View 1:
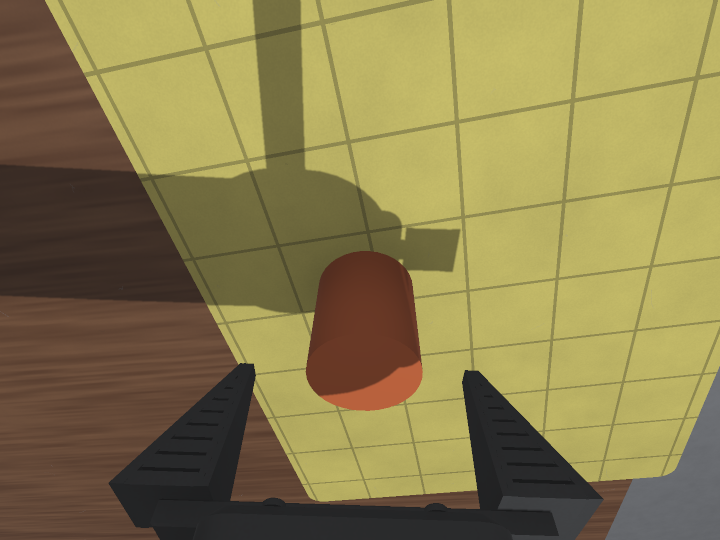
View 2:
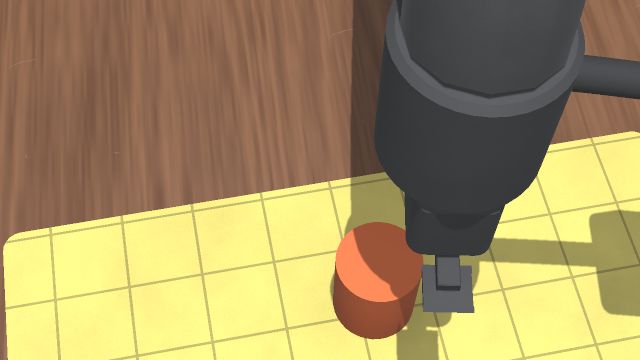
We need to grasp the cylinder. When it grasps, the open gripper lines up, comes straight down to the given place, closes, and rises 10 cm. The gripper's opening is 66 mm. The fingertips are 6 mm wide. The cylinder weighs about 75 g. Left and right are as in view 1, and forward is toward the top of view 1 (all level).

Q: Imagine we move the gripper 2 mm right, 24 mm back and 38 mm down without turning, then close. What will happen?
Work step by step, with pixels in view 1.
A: Open fingertips: [287, 336] and [445, 341]
Their height above the table: 34 mm
Way in: clear.
The fingers overlap it by 18 mm from their tips.
Width at the pads: 44 mm
Once gripped, the pads press on it head-on.
Weight: about 75 g
Center of mass: [364, 327], 1 mm horizontally from the middle of where it's gripped
The pads can hold that.
Answer: It's held firmly, and lifts cleanly.

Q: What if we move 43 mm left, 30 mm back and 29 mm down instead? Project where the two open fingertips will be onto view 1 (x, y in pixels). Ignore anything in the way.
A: [175, 361] and [336, 366]

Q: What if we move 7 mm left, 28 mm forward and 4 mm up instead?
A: [212, 310] and [455, 318]

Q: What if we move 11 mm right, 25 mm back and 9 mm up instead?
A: [293, 441] and [491, 447]

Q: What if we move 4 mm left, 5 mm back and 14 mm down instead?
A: [253, 348] and [443, 354]

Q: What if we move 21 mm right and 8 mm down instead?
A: [322, 351] and [522, 357]

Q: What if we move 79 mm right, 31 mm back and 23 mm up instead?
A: [505, 497] and [716, 504]

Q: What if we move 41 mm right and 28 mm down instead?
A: [381, 311] and [561, 316]

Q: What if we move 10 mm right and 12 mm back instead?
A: [290, 393] and [489, 400]
